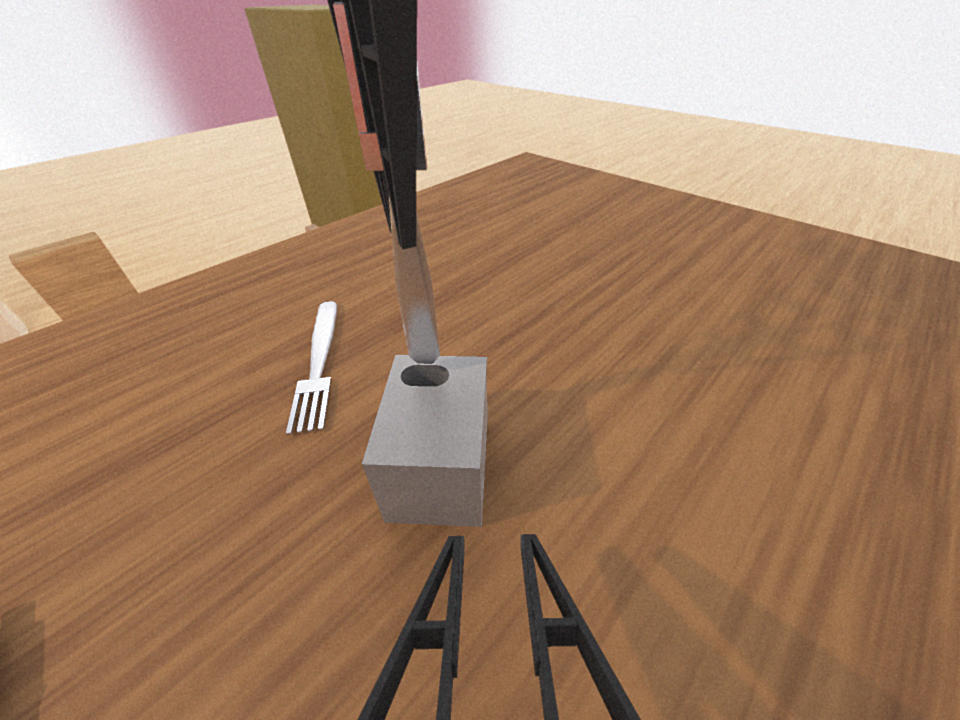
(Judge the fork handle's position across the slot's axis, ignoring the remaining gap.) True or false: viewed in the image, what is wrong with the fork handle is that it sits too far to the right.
True
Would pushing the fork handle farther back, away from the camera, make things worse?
Yes
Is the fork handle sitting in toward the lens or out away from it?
out
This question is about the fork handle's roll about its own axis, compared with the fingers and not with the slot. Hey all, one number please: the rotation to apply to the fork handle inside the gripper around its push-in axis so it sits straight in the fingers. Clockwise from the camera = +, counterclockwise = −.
-29.0°
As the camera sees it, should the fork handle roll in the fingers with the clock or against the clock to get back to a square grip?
against the clock
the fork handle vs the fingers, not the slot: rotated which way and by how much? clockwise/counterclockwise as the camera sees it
clockwise, 29.0°
